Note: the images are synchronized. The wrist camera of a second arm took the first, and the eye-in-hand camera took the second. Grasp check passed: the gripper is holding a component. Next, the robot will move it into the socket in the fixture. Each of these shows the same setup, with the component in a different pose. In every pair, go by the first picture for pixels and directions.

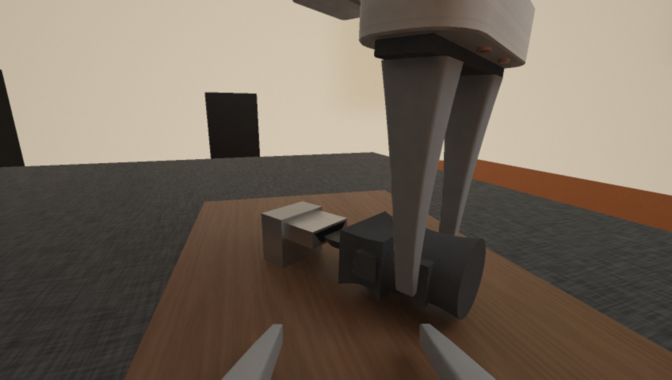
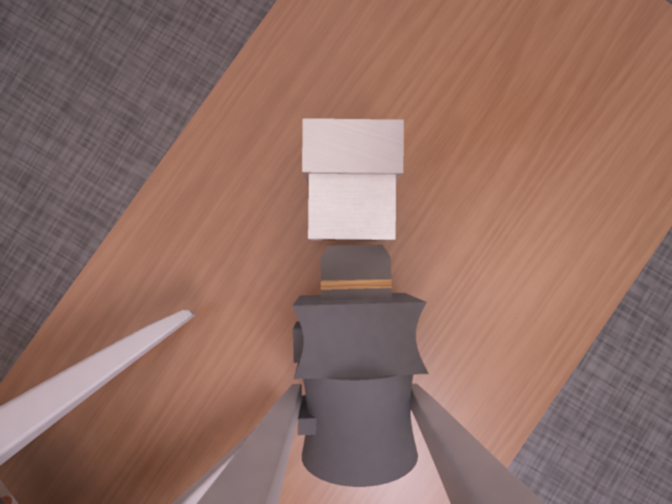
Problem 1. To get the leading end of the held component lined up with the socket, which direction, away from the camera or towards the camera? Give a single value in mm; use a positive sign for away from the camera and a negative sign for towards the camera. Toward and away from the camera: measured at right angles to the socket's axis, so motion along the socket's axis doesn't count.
-2.3

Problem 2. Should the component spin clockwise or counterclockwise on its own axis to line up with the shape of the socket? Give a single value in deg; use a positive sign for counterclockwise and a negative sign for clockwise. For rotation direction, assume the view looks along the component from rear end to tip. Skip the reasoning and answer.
2

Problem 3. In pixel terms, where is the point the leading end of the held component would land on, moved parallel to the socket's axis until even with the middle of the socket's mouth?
[332, 234]

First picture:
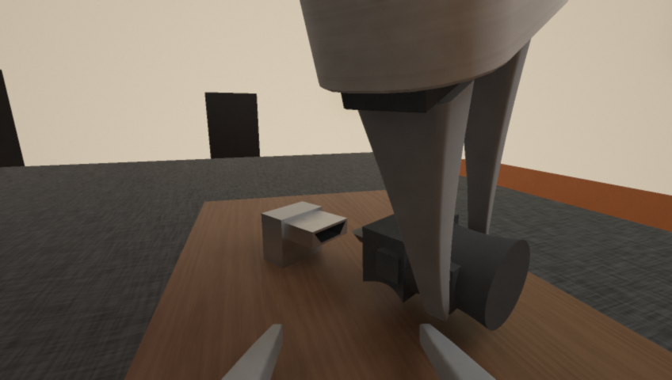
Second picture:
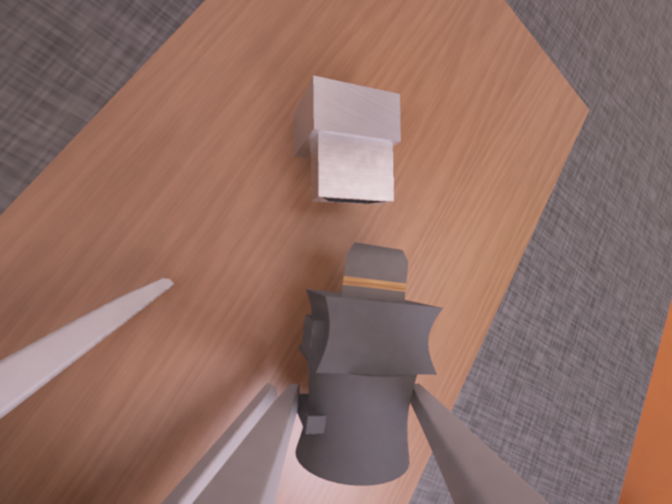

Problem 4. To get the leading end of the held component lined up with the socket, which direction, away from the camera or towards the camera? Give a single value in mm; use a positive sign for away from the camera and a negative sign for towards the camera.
-6.1

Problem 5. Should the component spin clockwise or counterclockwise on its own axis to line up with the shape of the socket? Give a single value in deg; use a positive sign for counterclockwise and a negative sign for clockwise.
-3

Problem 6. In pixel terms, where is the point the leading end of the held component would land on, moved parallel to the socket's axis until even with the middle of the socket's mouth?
[339, 222]

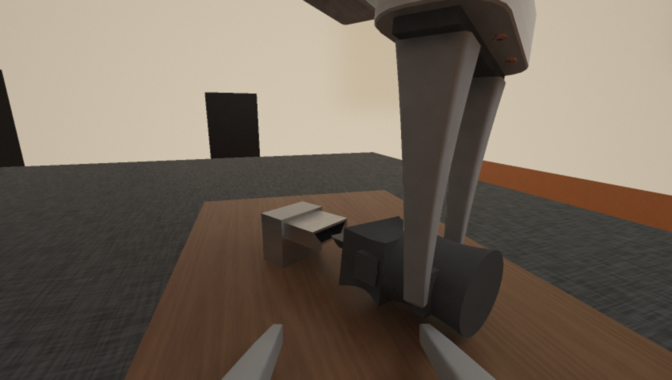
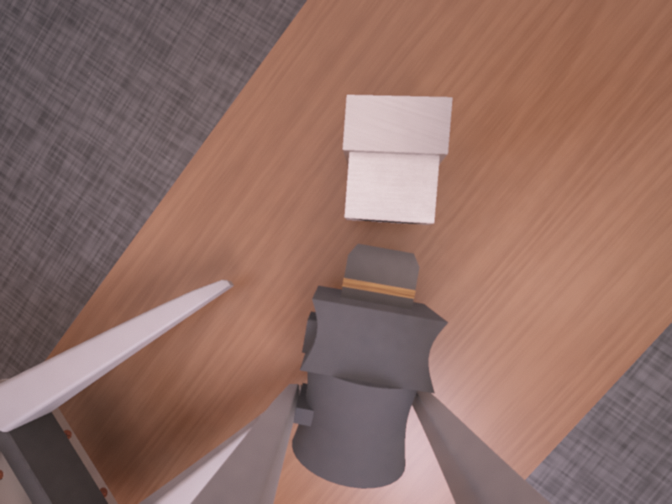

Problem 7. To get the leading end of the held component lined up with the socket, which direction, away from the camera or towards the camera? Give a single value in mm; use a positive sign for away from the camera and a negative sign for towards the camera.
0.6

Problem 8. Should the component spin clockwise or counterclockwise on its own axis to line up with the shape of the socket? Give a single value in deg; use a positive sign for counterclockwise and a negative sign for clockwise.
6

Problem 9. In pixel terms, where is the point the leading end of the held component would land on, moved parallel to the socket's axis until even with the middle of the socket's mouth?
[330, 232]
